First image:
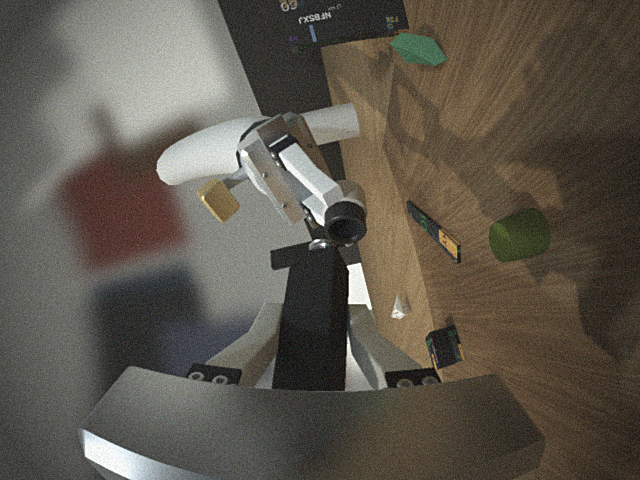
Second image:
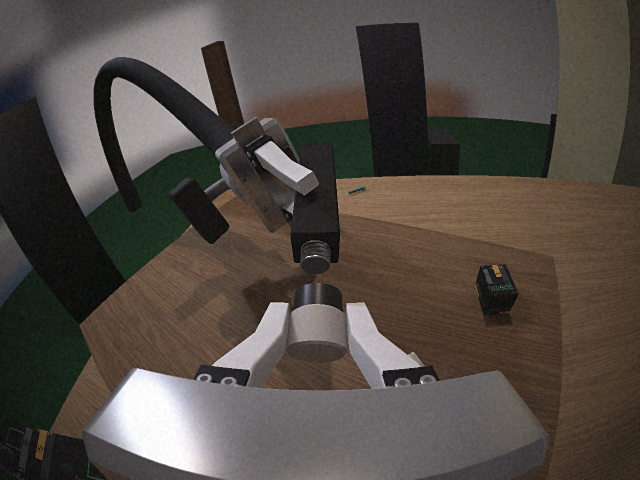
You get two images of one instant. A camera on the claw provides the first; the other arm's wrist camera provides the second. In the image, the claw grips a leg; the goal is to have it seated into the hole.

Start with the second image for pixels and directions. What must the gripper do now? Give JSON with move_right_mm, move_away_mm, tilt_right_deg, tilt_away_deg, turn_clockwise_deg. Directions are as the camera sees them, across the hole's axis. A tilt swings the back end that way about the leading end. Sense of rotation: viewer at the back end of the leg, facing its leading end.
{"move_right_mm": 2.1, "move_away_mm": 13.4, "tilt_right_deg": 1, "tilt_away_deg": 2, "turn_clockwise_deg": 0}
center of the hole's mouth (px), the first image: [345, 231]
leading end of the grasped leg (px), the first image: [322, 247]
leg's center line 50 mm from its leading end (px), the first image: [315, 329]
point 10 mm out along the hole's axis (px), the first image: [346, 244]
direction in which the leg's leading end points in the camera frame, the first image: [0.07, -0.76, 0.65]
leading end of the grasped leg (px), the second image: [315, 266]
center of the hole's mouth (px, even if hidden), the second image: [318, 296]
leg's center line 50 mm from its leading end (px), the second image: [316, 202]
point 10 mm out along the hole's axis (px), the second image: [318, 280]
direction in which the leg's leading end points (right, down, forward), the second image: [0.00, 0.74, -0.67]
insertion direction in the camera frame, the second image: [-0.02, 0.71, -0.70]
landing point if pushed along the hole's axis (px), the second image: [314, 281]
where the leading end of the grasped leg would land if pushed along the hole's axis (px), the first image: [323, 234]
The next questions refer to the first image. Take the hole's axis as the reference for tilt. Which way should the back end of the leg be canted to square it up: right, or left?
It should be canted right.
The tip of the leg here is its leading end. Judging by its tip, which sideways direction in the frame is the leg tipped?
Right
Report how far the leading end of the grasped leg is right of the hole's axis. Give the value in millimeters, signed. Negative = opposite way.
-13
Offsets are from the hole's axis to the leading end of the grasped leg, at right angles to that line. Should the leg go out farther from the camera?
No
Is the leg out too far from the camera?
Yes
